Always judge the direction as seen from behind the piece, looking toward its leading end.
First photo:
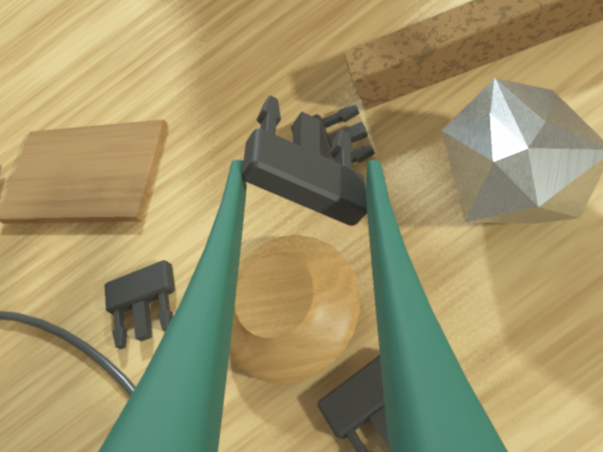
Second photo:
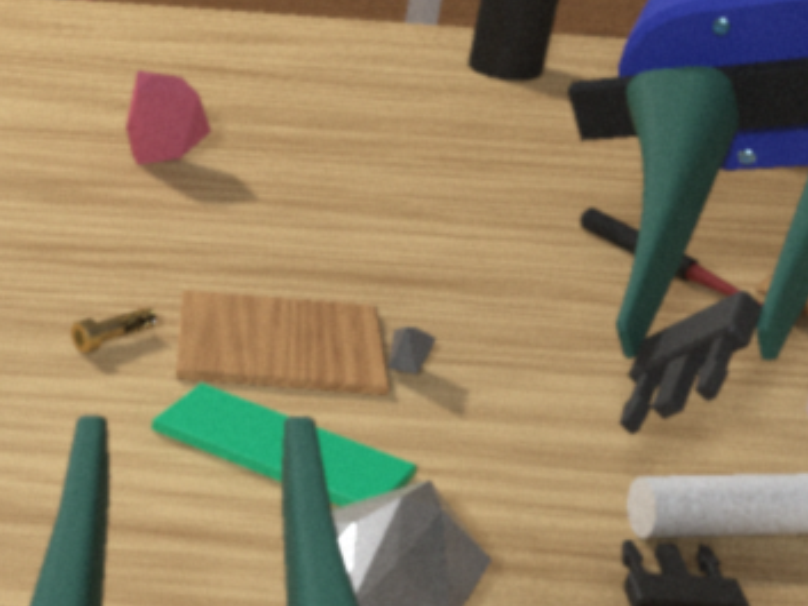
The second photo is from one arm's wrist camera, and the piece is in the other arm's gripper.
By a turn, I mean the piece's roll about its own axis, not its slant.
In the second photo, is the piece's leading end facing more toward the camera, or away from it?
Toward
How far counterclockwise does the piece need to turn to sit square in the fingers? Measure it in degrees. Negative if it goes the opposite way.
30
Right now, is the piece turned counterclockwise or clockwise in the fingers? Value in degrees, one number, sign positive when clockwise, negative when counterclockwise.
30
